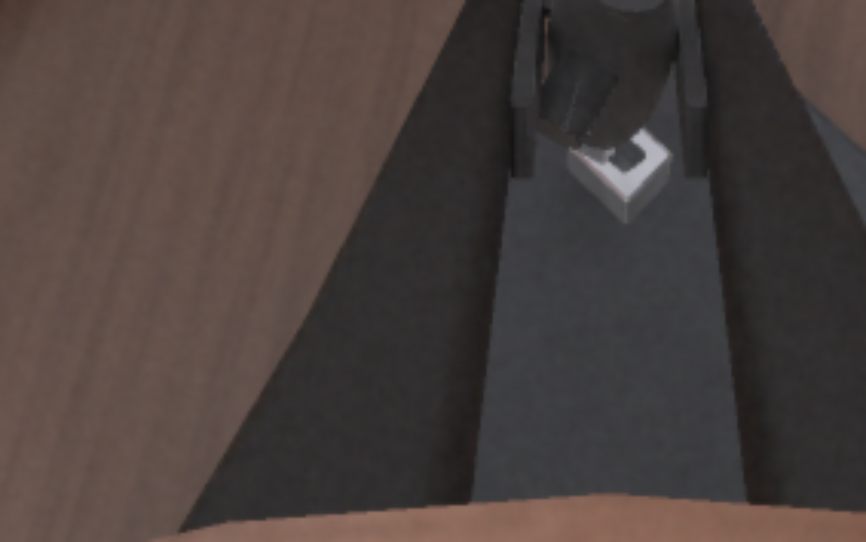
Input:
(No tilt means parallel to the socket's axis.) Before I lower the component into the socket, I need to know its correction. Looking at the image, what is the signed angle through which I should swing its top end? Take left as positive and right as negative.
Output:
3°

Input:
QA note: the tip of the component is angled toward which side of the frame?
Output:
Left

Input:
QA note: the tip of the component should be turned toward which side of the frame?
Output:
Right

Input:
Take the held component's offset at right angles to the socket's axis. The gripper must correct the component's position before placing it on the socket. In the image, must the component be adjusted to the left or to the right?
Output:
To the right

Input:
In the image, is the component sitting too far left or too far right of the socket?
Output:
Left

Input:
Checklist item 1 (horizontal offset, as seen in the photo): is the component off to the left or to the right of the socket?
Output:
Left

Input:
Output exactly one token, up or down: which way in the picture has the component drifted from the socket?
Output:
down

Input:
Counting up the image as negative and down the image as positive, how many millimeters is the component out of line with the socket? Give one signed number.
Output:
+2.6 mm

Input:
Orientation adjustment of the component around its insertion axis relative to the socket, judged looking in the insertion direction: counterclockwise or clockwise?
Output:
clockwise

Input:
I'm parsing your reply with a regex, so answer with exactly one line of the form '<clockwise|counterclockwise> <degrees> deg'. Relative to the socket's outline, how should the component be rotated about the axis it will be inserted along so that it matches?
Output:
clockwise 15 deg

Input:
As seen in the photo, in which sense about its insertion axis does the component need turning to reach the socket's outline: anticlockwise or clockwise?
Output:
clockwise
